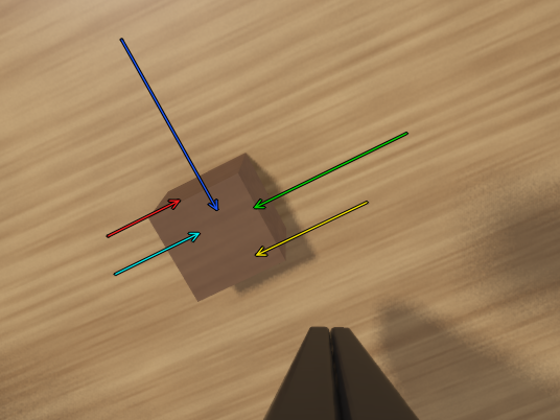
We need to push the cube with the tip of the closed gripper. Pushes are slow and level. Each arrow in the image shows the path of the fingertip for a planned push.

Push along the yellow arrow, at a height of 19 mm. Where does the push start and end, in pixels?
From (366, 202) to (256, 254)

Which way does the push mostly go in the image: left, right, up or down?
left

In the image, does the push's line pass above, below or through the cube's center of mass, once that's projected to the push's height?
Below it

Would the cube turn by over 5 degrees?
Yes
